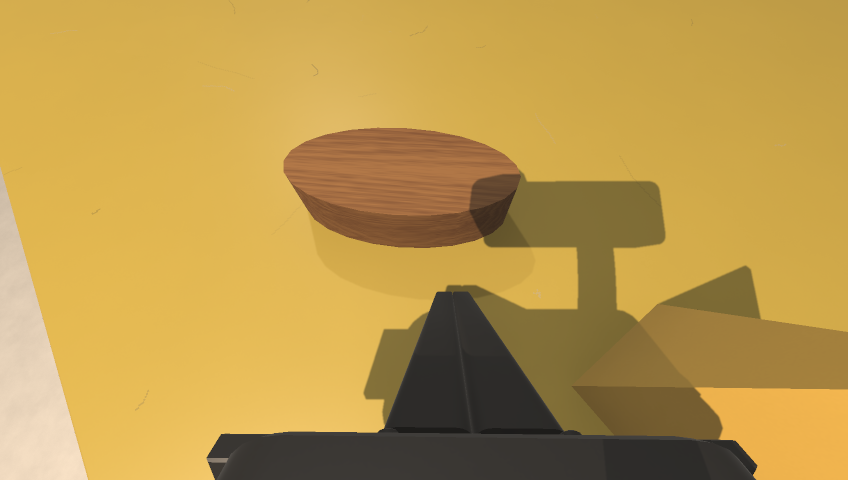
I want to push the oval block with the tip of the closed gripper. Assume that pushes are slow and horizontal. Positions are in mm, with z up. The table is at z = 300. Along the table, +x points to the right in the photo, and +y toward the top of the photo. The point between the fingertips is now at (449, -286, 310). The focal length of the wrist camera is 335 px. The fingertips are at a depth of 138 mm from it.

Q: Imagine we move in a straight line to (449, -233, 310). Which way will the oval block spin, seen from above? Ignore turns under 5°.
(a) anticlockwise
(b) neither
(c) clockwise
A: a
